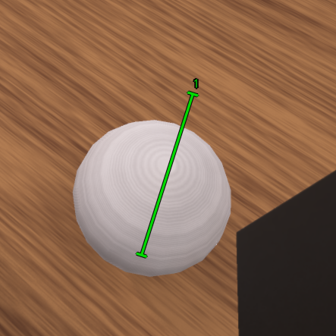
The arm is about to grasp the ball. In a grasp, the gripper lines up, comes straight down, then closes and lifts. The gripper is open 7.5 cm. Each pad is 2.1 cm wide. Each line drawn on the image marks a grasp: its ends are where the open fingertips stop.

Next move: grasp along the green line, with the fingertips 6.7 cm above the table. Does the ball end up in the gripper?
No.
